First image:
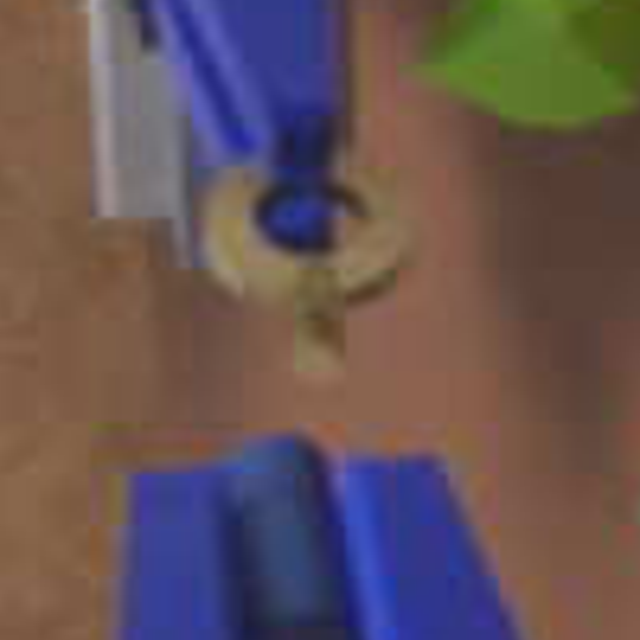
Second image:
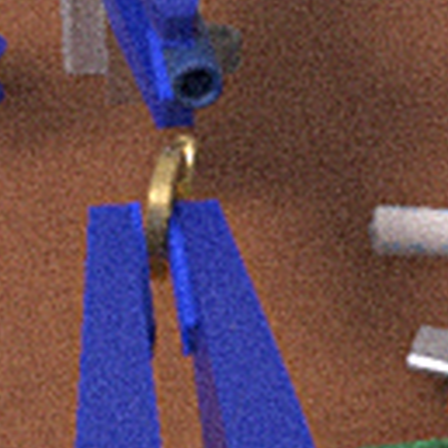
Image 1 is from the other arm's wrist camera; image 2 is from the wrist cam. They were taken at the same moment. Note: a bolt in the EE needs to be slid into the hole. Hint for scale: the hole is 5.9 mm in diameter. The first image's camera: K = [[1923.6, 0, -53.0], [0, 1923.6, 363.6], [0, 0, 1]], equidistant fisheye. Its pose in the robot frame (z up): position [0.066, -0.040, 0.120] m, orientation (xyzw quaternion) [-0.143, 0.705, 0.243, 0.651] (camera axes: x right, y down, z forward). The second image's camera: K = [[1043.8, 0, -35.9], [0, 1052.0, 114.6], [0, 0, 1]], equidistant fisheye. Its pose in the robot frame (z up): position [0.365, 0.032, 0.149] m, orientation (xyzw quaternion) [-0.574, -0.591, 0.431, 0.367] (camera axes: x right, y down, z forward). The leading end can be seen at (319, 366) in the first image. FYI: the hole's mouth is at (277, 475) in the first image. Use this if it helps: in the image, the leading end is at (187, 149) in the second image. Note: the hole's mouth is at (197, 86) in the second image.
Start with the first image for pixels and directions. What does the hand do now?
Swing the bolt's back end 6 deg to the left and 16 deg further from the camera, pivoting on its leading end. Shift the bolt 5 mm to the left and 2 mm further from the camera. Then slide it straight in.
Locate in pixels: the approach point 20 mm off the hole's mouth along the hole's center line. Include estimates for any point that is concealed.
(257, 351)
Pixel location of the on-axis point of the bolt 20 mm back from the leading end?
(307, 208)
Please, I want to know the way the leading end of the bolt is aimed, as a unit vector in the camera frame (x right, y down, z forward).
[-0.07, 0.76, -0.65]
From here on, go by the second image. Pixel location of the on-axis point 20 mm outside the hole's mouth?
(214, 149)
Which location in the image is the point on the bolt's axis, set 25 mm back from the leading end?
(157, 247)
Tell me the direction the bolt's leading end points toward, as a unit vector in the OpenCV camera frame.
[0.34, -0.55, 0.77]
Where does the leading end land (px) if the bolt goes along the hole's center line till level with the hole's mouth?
(178, 112)
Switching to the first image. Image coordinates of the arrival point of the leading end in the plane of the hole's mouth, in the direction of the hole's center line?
(334, 441)
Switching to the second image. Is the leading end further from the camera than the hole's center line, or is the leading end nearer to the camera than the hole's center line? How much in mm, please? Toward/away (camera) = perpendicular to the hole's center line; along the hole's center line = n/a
further, 4 mm
